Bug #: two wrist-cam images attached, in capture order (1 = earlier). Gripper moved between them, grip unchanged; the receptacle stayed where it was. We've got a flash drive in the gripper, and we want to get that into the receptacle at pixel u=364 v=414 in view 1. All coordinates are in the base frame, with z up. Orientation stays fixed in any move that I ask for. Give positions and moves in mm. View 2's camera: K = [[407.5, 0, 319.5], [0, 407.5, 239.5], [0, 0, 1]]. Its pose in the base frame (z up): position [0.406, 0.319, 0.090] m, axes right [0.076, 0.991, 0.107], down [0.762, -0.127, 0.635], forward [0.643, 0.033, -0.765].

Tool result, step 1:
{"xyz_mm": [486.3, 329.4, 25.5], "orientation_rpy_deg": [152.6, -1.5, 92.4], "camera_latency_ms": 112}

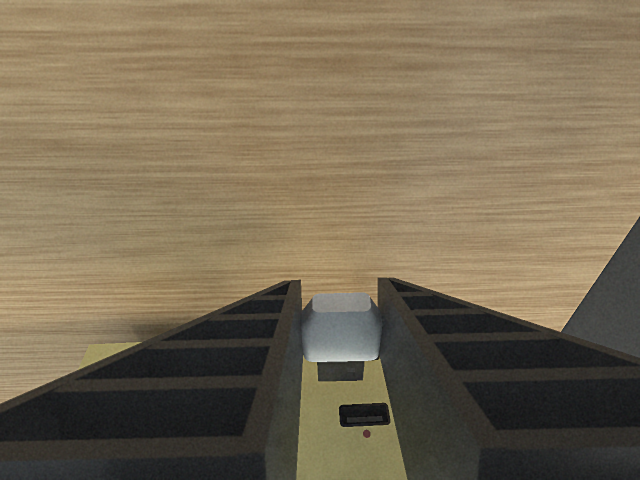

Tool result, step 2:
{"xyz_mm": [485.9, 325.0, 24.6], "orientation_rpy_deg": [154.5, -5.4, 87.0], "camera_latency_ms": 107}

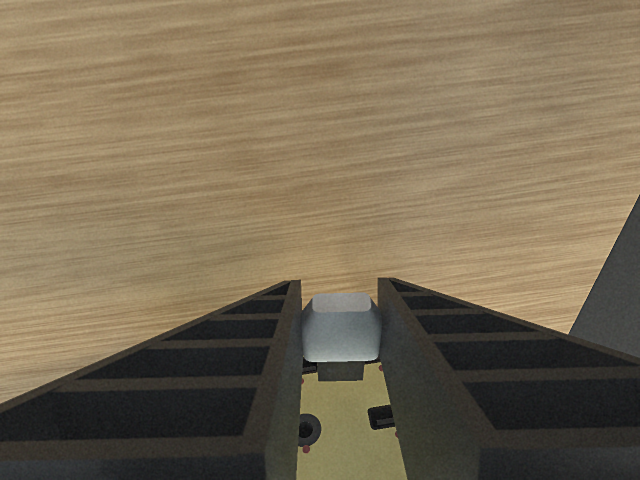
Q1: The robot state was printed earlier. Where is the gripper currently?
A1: [485.9, 325.0, 24.6]

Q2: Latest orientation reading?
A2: [154.5, -5.4, 87.0]

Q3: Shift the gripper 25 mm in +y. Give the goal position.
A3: [485.9, 350.0, 24.6]
